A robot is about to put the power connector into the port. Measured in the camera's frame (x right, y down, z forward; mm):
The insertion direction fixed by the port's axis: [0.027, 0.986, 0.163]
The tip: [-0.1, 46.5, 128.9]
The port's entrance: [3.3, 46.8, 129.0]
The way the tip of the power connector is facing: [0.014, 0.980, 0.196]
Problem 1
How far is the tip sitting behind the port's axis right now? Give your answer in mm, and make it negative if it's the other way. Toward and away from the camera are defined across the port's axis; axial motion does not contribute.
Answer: -0.1

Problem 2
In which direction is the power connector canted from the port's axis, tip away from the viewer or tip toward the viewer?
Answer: away

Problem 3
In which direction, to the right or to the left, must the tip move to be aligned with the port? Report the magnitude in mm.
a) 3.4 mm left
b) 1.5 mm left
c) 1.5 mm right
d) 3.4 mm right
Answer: d

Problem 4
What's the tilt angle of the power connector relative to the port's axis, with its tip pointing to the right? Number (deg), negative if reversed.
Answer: -1
